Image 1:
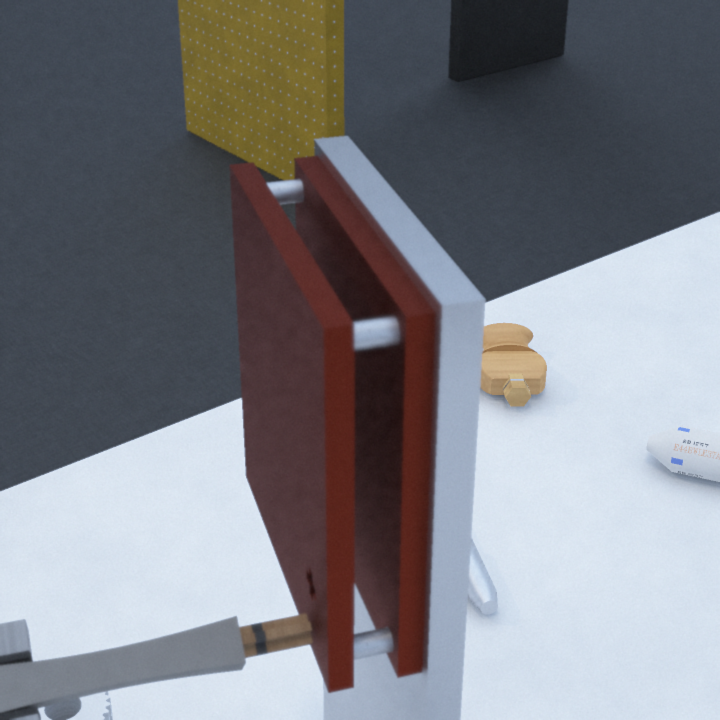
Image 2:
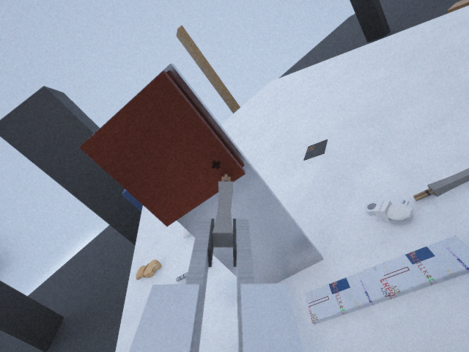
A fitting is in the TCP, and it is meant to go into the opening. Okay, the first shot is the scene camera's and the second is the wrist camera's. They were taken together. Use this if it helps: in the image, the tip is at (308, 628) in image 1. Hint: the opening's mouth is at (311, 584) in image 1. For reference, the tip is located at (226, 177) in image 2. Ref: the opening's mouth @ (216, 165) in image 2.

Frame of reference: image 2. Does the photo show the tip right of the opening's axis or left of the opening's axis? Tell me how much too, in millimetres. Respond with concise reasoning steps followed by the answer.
Tip at (226, 177), opening at (216, 165)
Gap along the axis ≈ 0.6 mm
Pushed straight in, it lands at (226, 177)
Its miss has a component of 11.3 px right
Scale that way ≈ 1.41 px/mm
Offset = 11.3 / 1.41 = 8.0 mm
Answer: 8.0 mm right
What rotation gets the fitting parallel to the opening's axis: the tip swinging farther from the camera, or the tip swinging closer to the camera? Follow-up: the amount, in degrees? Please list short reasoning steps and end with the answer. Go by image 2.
If it were straight, the fitting would be seen about 26° from end-on
It's seen about 26° from end-on
Its rear end leans 26 - 26 = 0°
Answer: 0°
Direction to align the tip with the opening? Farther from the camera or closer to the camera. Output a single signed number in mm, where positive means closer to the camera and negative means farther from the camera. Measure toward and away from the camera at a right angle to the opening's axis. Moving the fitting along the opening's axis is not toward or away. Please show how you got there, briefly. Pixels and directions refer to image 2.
Image 2: tip at (226, 177), opening at (216, 165)
Image 1: tip at (308, 628), opening at (311, 584)
Let g be the gap along the axis, d the offset away from image 2's camera, and s the offset to the right in image 2
s ≈ 8.0 mm
In image 2 it looks 7.9 mm out along the axis: 0.39 g + 0.92 d - 0.06 s = 7.9
In image 1 it looks 2.0 mm out along the axis: 0.98 g + 0.18 d - 0.02 s = 2.0
Solving: g = 0.6 mm, d = 8.9 mm
Answer: 8.9
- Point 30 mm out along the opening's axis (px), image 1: (161, 613)
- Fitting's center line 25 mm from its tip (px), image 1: (188, 653)
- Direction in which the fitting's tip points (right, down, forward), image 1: [0.96, -0.14, 0.26]
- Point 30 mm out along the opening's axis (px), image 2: (213, 185)
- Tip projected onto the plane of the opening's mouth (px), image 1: (311, 628)
